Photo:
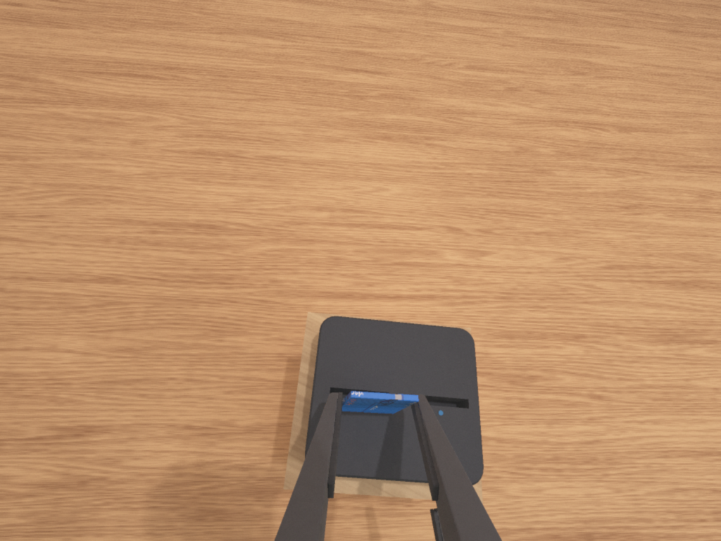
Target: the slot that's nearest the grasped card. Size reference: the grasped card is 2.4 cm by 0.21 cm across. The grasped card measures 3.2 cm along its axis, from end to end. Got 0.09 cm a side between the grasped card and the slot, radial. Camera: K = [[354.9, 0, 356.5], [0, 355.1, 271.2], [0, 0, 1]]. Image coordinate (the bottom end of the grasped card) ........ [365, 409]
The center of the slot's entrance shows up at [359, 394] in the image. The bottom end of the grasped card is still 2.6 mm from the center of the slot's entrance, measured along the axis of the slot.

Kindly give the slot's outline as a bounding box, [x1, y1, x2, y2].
[329, 387, 388, 401]

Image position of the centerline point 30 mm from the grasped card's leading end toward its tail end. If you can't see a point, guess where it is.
[383, 397]

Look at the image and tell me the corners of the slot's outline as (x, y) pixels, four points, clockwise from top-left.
[330, 387], [388, 392], [388, 401], [329, 396]

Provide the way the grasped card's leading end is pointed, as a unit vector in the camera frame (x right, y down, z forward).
[-0.19, 0.48, 0.86]

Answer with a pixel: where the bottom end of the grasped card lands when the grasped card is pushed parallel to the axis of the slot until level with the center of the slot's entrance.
[364, 410]

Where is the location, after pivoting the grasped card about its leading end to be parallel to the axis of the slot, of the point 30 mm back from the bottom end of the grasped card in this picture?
[375, 403]

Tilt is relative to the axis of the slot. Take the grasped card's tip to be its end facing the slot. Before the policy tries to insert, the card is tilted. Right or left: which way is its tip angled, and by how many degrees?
Left, 6 degrees

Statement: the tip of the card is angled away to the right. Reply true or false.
false

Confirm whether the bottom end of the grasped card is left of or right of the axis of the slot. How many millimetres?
Right, 2.3 mm

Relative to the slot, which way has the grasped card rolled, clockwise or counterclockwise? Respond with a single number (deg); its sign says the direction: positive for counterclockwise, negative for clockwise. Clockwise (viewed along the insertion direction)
+2

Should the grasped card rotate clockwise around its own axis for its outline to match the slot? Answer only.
Yes

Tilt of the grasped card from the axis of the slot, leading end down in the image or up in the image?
Down

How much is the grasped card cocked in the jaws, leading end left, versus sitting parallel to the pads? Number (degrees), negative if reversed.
+11

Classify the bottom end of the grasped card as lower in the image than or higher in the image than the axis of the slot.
Lower

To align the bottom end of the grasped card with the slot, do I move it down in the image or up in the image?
Up
